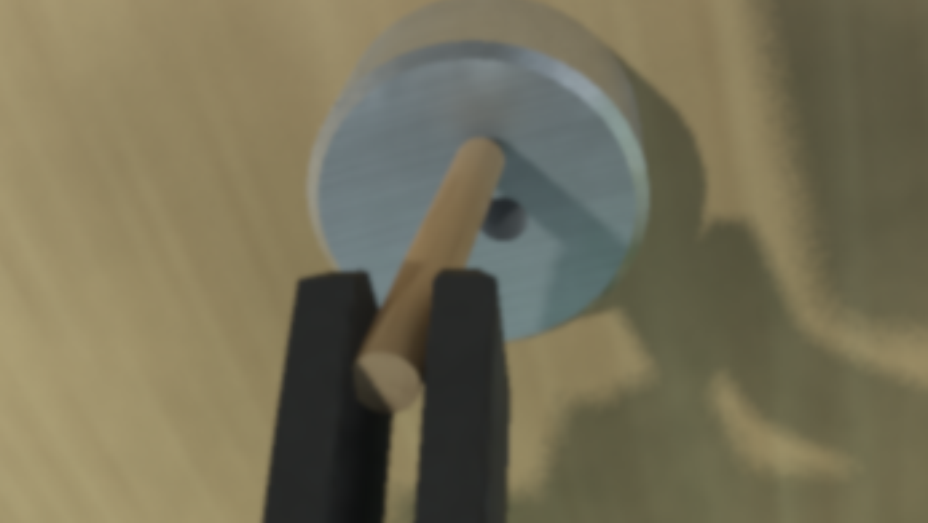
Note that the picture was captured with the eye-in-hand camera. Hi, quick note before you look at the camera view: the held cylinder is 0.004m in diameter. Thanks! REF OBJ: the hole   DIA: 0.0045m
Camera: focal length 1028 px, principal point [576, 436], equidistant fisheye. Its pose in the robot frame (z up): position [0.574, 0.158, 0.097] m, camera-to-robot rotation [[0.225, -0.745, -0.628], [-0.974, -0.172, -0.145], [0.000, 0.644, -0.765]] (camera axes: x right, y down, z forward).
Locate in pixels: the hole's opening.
[502, 219]
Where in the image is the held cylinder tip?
[480, 160]
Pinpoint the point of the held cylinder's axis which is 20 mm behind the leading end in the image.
[433, 267]
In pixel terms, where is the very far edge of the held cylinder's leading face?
[477, 182]
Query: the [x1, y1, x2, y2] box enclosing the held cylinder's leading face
[456, 138, 504, 182]
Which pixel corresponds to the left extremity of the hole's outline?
[477, 216]
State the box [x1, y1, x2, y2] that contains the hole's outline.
[477, 197, 527, 241]
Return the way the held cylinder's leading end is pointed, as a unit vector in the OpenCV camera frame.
[0.07, -0.59, 0.80]
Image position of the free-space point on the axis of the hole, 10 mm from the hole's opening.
[495, 277]
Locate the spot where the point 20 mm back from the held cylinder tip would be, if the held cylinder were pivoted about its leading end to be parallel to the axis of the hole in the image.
[457, 284]
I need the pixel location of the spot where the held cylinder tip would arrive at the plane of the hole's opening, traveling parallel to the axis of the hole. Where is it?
[482, 150]
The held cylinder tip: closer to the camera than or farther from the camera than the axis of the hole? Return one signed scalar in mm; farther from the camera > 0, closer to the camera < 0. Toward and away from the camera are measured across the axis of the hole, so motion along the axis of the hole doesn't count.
-6.4
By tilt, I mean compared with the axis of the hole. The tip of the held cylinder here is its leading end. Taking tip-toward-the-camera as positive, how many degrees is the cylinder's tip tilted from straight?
-3 degrees
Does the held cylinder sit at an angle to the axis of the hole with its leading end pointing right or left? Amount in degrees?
5 degrees right
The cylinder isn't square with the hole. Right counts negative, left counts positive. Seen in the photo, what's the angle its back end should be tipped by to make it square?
-5°
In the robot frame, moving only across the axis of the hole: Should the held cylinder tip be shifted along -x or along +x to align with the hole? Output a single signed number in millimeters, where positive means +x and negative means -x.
-6.3
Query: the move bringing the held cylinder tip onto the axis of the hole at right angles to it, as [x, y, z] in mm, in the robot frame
[-6.3, -3.0, 0.0]
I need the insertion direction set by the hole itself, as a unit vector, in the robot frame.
[0.00, 0.00, -1.00]
